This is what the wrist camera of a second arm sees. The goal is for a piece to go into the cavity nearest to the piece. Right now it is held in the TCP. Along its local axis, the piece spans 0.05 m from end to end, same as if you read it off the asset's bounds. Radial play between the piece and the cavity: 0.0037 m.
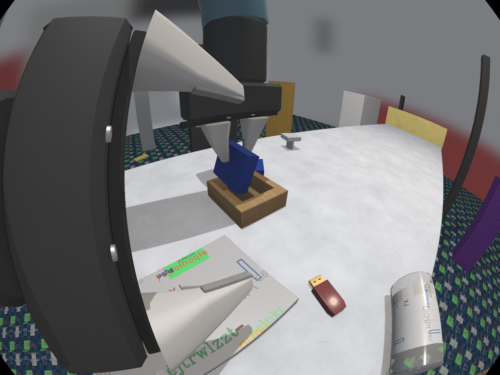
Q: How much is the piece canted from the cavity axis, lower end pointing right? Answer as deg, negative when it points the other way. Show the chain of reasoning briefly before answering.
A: Lower end at (229, 181)
50 mm back along its center line: (239, 147)
If it were straight, that would be at (227, 146)
The difference has a component of 11.6 px right
At about 0.8 px/mm, that's 11.6 / 0.8 = 14.5 mm
Its top leans asin(14.5 / 50) = 17° that way, so its lower end points left
Final answer: -17

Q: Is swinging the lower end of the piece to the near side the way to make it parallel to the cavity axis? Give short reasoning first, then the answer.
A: If it were straight, the piece would be seen about 60° from end-on
It's seen about 66° from end-on
Its top leans 66 - 60 = 6° to the far side, so its lower end points to the near side
Final answer: no

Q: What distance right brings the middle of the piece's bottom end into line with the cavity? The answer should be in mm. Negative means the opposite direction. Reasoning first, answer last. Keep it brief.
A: Lower end at (229, 181), cavity at (231, 187)
Gap along the axis ≈ 6.3 mm
Pushed straight in, it lands at (229, 185)
Its miss has a component of 2.7 px left
Scale that way ≈ 0.74 px/mm
Offset = 2.7 / 0.74 = 3.6 mm
Final answer: 3.6

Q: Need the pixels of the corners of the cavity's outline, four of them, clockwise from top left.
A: (211, 180), (227, 175), (255, 196), (238, 203)

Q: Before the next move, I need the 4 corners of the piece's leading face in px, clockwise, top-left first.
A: (213, 172), (223, 172), (247, 192), (235, 193)

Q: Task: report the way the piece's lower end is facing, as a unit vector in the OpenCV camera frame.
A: [-0.30, 0.86, 0.40]
